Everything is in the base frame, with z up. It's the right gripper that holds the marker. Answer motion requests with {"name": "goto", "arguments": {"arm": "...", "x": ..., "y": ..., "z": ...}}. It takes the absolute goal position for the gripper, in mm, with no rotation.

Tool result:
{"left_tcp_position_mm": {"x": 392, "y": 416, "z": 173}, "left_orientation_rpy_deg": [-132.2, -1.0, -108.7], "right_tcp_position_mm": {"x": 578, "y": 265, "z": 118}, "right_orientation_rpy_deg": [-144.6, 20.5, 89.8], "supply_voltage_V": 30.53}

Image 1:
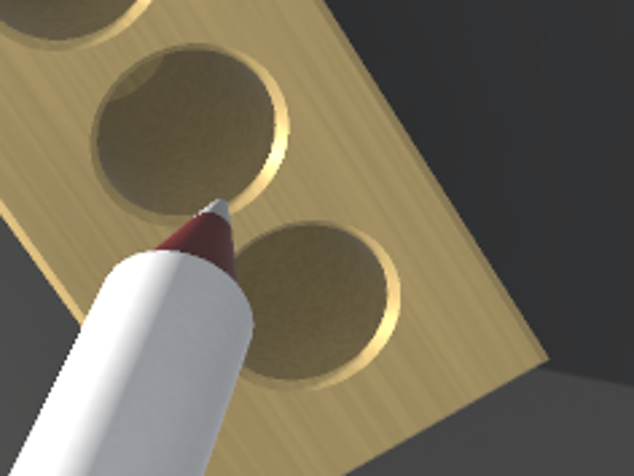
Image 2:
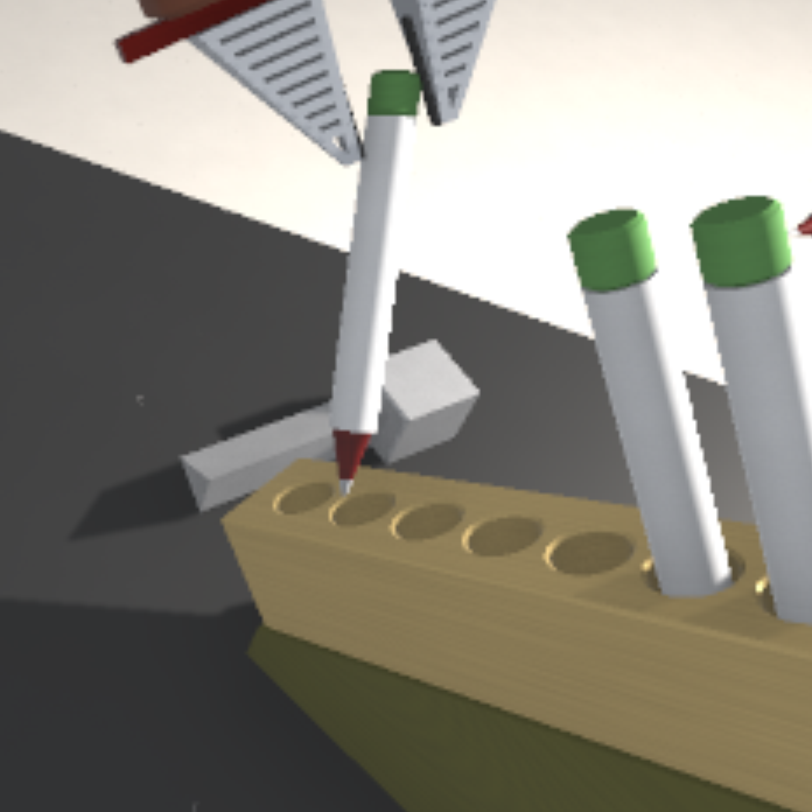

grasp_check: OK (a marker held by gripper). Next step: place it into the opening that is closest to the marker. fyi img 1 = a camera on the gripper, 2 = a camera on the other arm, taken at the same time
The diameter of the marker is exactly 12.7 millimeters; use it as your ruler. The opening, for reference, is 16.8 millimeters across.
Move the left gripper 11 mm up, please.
{"name": "goto", "arguments": {"arm": "left", "x": 392, "y": 416, "z": 184}}
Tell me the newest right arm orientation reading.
[-144.6, 20.5, 89.8]
